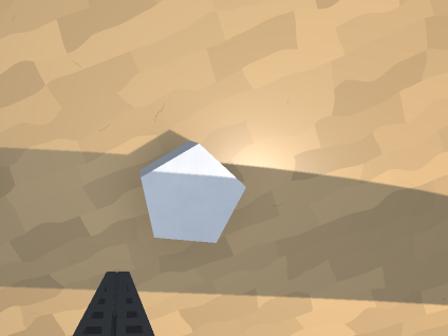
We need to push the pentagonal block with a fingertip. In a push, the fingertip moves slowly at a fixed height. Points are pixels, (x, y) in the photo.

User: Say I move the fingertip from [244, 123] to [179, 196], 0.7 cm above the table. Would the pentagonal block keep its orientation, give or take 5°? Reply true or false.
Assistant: true
